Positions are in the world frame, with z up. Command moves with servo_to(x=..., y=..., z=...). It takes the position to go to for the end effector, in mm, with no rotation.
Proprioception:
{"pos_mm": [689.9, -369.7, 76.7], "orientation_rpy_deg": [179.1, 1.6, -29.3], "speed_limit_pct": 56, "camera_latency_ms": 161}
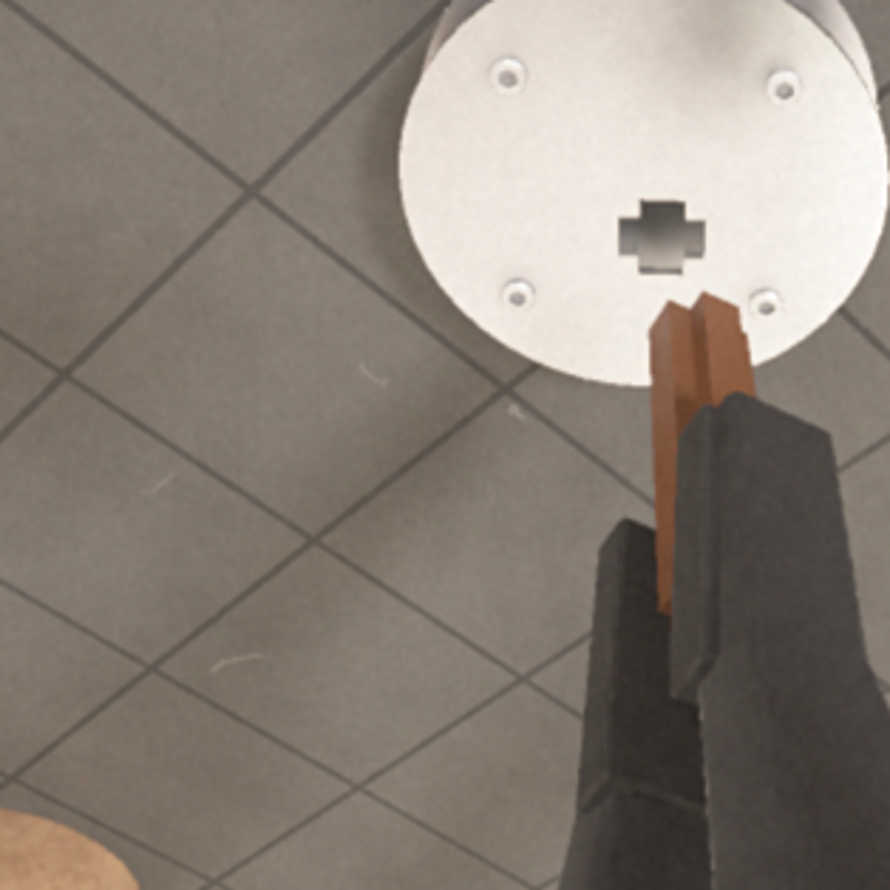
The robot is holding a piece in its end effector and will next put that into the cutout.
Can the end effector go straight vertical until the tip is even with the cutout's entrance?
servo_to(x=689.9, y=-369.7, z=45.7)
